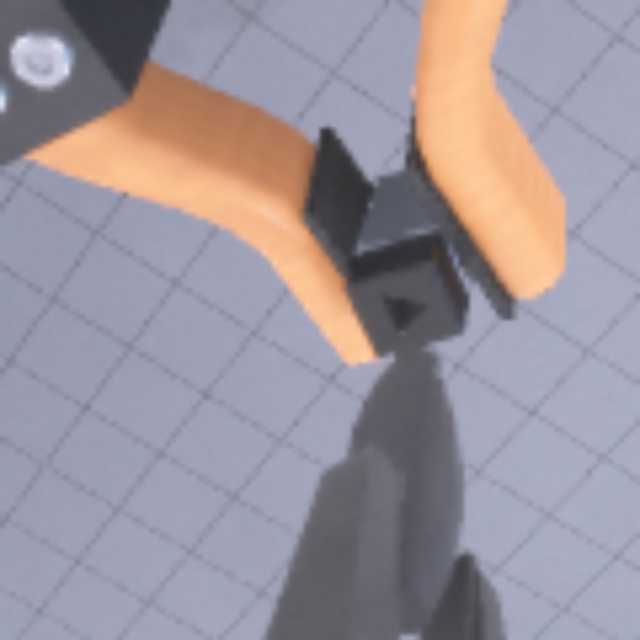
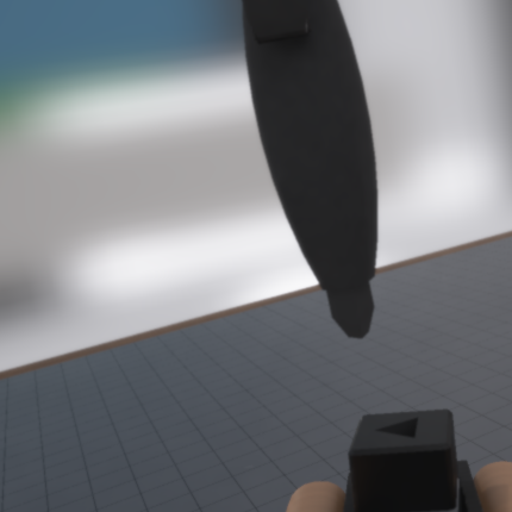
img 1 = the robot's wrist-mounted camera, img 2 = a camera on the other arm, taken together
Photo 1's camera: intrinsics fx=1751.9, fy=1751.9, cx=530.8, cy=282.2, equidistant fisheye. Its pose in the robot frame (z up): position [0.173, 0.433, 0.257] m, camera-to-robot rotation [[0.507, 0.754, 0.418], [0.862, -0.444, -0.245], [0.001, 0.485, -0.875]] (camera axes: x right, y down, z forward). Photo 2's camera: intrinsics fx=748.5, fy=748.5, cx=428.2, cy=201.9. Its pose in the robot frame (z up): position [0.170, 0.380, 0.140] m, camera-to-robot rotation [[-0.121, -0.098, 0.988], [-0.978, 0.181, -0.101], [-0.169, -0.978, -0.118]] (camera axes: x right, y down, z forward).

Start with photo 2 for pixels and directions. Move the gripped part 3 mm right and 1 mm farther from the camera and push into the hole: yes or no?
No. Tilt the gripped part's tail end 6° right, pivoting on its tip. Turn it 12° counterclockwise, as seen from its tail end. Then make that move, and guide it straight in.
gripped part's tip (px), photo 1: (414,350)
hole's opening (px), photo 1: (403,312)
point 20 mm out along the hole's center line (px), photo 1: (374,433)
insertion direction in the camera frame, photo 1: [0.07, -0.51, 0.86]
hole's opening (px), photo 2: (402,428)
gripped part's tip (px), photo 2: (359,336)
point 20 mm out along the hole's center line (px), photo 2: (381,225)
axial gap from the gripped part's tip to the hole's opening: 10 mm
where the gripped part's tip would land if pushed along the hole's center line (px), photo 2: (370,435)
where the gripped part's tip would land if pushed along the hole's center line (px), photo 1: (427,294)

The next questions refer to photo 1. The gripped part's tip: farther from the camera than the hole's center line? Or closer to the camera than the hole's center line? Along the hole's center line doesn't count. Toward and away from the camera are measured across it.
closer

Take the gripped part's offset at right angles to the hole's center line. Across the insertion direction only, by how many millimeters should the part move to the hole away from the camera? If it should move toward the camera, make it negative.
+3 mm
